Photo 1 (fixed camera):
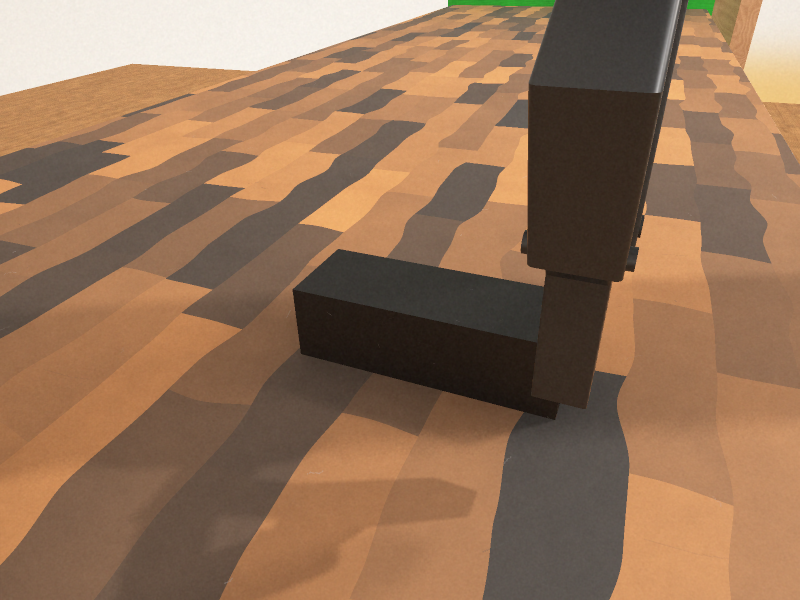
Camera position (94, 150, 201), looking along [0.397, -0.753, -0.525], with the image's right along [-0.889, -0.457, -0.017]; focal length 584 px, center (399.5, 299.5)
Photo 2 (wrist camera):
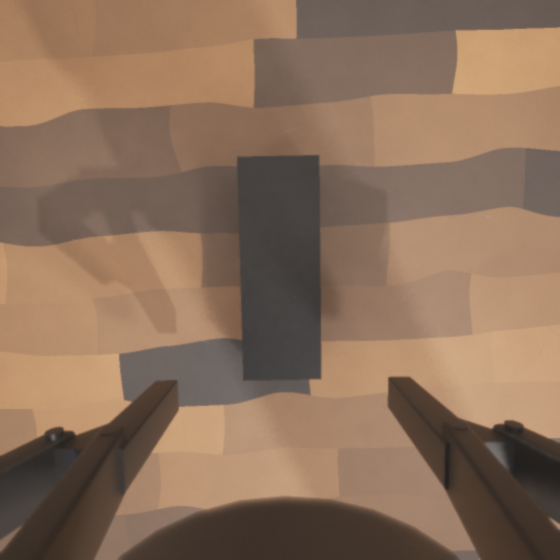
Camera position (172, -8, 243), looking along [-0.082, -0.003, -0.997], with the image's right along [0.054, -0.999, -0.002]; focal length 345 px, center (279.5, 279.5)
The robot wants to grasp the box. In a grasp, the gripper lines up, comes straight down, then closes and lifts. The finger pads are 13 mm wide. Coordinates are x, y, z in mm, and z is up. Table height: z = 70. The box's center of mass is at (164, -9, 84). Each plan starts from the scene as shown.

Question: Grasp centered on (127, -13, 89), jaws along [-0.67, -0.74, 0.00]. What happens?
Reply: It slips out as the fingers close.

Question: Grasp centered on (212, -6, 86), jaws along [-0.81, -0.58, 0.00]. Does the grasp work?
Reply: No

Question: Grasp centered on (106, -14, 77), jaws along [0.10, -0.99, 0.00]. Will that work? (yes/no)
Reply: no
